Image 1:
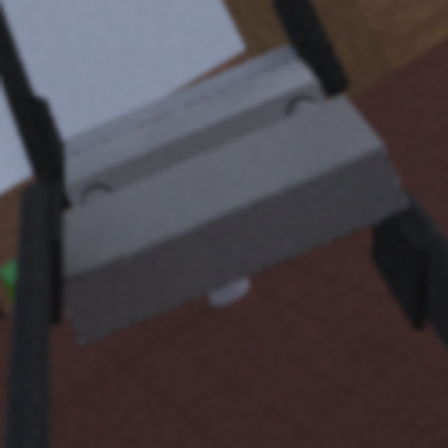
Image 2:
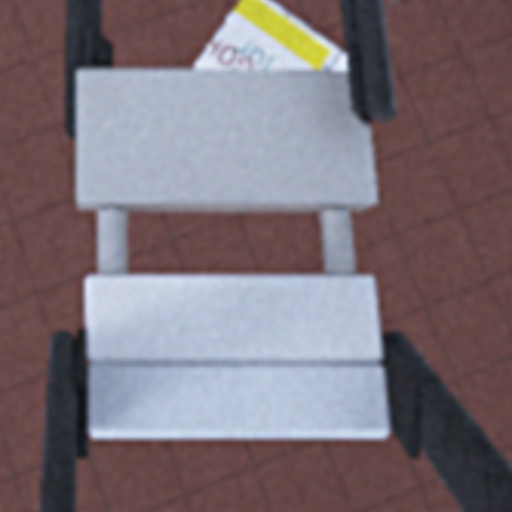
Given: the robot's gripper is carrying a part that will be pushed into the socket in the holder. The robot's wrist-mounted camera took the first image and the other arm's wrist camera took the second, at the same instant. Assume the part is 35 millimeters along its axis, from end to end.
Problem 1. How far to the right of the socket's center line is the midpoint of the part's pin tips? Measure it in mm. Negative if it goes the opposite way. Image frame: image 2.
0

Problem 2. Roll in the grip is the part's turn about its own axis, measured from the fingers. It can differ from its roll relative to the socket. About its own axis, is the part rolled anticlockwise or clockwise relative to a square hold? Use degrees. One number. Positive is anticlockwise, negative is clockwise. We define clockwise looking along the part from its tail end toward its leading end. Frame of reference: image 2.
24

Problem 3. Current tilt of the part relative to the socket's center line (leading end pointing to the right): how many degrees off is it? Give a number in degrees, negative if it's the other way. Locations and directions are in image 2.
0
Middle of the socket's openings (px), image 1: (200, 156)
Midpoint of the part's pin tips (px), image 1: (200, 156)
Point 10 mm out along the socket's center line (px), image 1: (208, 178)
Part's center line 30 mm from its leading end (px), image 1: (227, 232)
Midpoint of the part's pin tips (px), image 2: (226, 277)
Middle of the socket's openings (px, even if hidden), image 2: (227, 278)
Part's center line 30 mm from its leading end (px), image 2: (217, 102)
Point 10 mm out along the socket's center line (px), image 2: (223, 217)
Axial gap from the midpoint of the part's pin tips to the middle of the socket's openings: 0 mm
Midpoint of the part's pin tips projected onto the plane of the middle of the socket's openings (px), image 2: (227, 278)
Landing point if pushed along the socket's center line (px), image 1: (200, 156)
